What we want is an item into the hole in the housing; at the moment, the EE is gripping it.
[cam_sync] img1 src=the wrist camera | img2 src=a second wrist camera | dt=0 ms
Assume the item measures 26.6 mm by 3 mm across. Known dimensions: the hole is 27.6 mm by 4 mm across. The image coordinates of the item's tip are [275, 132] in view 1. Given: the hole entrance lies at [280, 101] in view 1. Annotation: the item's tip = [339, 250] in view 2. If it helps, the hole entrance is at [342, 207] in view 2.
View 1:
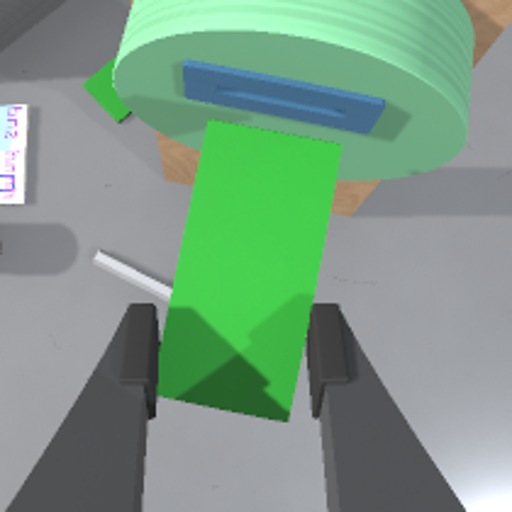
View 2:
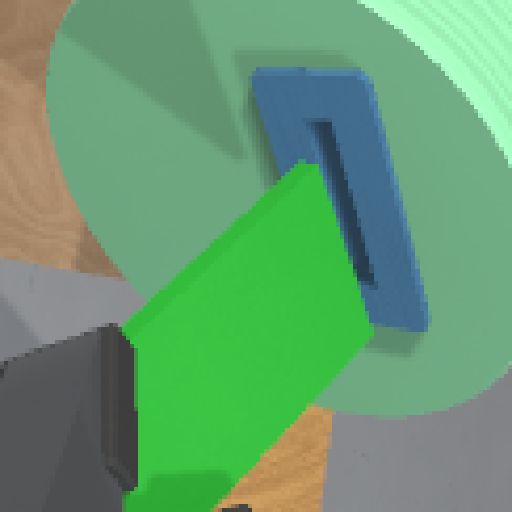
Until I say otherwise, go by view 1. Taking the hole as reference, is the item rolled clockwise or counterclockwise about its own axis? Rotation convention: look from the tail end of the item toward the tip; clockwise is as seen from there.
Counterclockwise
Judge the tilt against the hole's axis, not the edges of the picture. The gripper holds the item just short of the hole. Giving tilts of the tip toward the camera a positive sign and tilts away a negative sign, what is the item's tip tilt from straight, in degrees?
+7°
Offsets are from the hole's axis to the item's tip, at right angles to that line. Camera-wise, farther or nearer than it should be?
Nearer
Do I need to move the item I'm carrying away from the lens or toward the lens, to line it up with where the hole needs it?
I need to move it away from the lens.
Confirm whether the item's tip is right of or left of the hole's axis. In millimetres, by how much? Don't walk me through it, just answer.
0.1 mm right
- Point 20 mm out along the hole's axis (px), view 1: [263, 192]
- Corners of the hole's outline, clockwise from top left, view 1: [214, 84], [347, 111], [344, 118], [214, 92]
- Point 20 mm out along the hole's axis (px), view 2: [266, 302]
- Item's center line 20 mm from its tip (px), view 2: [242, 349]
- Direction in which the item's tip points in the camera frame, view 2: [0.66, -0.58, 0.48]
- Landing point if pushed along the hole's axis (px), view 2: [370, 210]
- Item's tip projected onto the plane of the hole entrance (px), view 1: [282, 93]
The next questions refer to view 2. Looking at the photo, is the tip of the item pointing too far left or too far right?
It's pointing too far right.
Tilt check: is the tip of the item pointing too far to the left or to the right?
right
